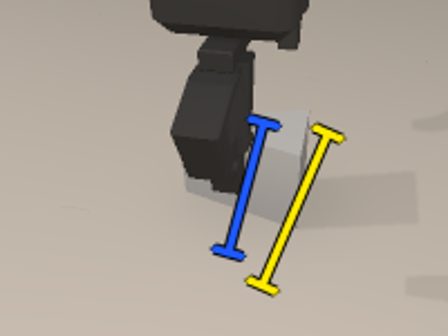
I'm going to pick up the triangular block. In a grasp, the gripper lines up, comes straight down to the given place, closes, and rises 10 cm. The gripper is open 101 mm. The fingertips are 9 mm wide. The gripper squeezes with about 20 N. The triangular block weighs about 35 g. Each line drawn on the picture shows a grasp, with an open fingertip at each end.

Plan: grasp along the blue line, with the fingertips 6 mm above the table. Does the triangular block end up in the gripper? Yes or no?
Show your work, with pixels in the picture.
Open fingertips: (228, 252) and (263, 122)
Way in: clear.
The fingers overlap it by 32 mm from their tips.
Width at the pads: 23 mm
Once gripped, the pads press on it about 20° from head-on.
Weight: about 35 g
Center of mass: (261, 165), 7 mm horizontally from the middle of where it's gripped
The pads can hold that.
Answer: Yes
